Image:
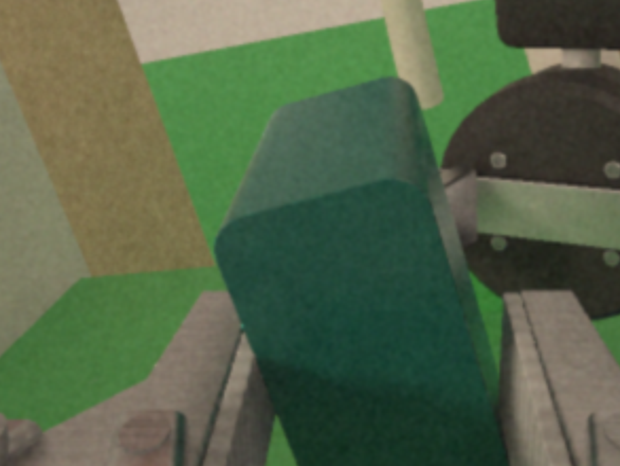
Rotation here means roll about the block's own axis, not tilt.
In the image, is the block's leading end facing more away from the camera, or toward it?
away
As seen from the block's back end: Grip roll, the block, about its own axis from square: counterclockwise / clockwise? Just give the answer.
counterclockwise
